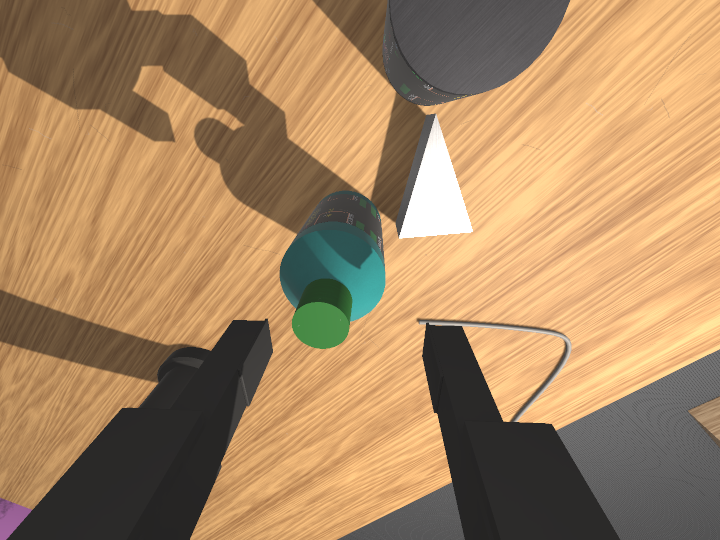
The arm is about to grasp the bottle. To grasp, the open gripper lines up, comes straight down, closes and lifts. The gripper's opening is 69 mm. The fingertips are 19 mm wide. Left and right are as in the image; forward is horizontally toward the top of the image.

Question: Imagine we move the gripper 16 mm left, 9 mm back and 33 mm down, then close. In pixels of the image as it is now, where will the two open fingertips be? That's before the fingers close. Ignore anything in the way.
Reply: (262, 309) and (383, 312)

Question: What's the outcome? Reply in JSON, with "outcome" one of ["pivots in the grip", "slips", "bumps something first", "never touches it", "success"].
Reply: {"outcome": "success"}
